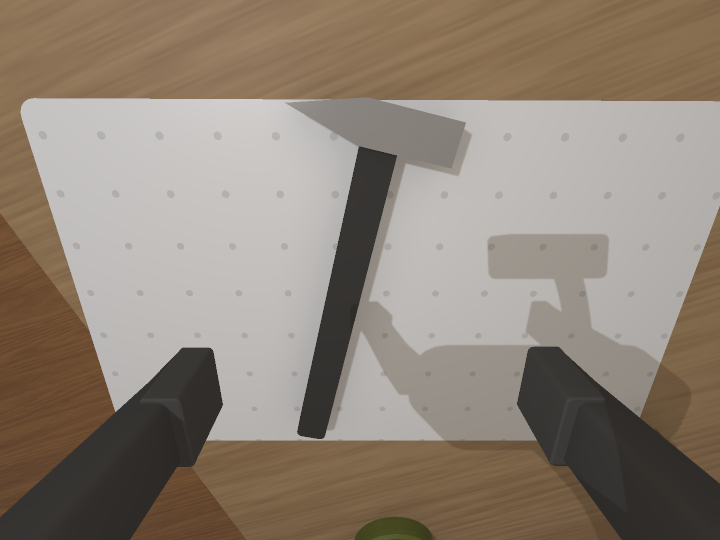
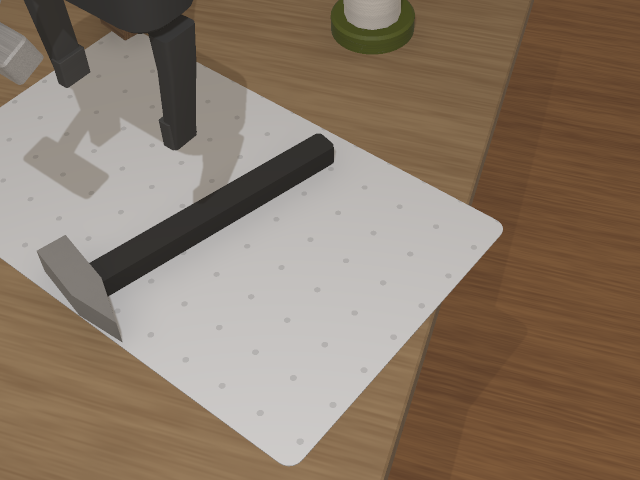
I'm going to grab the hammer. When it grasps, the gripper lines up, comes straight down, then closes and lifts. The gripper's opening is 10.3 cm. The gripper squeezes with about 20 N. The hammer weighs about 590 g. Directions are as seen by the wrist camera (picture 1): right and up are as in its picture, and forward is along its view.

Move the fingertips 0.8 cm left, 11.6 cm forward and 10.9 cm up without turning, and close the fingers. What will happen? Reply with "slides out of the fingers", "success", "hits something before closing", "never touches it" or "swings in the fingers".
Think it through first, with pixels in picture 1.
Open fingertips: (275, 160) and (431, 160)
Their height above the table: 1.5 cm
Way in: a finger hits the hammer at (439, 142).
Answer: hits something before closing

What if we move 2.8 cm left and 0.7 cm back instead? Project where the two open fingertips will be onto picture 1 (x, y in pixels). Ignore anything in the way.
(124, 383) and (444, 383)

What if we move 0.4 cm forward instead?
(223, 374) and (516, 373)
